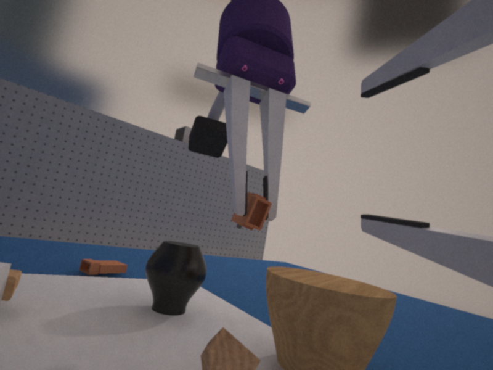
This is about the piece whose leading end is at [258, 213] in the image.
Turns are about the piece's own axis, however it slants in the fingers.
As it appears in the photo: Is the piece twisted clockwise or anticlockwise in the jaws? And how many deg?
clockwise, 12°
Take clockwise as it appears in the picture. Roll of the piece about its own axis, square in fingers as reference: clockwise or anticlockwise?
clockwise
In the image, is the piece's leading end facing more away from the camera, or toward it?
toward
